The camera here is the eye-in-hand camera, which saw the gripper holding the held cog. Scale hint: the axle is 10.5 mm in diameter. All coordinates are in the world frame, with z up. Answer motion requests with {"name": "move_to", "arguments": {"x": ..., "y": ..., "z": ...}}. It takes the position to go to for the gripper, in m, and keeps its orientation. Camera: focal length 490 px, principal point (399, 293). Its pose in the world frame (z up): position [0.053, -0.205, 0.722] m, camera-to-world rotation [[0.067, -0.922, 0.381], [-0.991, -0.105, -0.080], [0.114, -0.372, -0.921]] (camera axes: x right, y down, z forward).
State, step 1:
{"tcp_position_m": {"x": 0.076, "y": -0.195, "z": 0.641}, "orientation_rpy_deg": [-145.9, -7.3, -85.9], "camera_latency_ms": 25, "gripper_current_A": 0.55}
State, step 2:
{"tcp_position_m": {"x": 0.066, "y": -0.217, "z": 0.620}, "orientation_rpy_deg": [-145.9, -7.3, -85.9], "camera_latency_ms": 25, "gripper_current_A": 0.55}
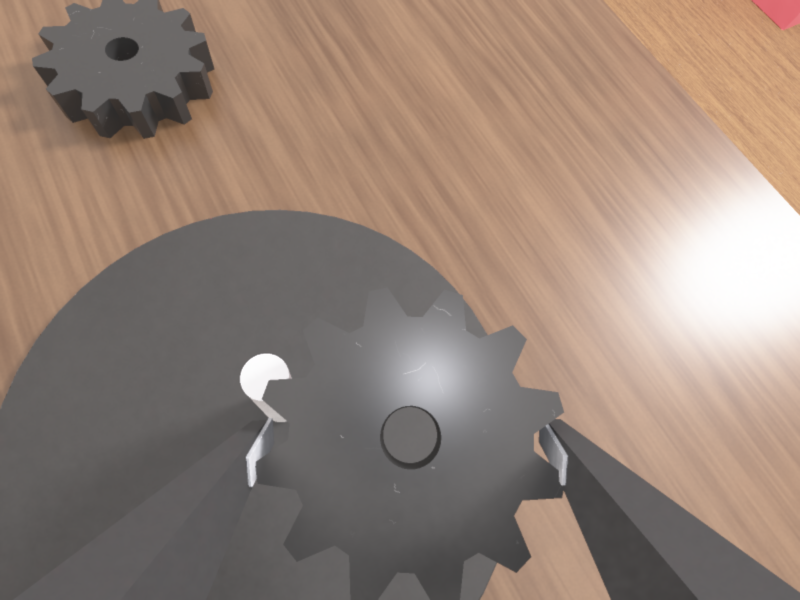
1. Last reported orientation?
[-145.9, -7.3, -85.9]
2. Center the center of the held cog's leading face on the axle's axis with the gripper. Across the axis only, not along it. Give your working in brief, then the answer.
Now at {"x": 0.066, "y": -0.217, "z": 0.620}
Move by {"x": 0.011, "y": 0.032, "z": 0.000}
x: 0.066 + 0.011 = 0.077
y: -0.217 + 0.032 = -0.185
z: 0.620 + 0.000 = 0.620
So: {"name": "move_to", "arguments": {"x": 0.077, "y": -0.185, "z": 0.620}}
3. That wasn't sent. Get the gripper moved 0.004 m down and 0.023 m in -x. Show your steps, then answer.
Now at {"x": 0.066, "y": -0.217, "z": 0.620}
Move by {"x": -0.023, "y": 0.000, "z": -0.004}
x: 0.066 - 0.023 = 0.043
y: -0.217 + 0.000 = -0.217
z: 0.620 - 0.004 = 0.616
So: {"name": "move_to", "arguments": {"x": 0.043, "y": -0.217, "z": 0.616}}
